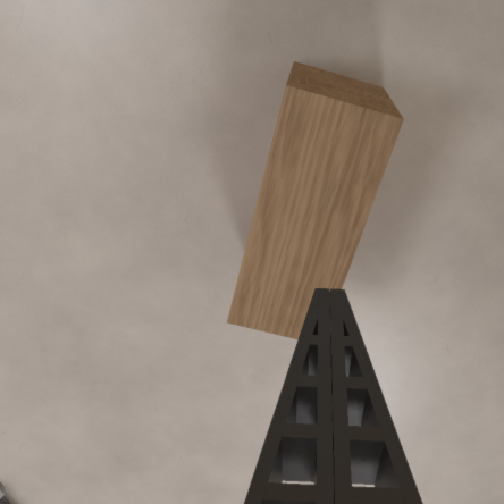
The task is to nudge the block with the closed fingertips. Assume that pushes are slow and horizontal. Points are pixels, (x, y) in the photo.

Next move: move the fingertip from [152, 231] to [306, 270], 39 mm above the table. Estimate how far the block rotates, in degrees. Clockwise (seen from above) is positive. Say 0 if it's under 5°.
-34
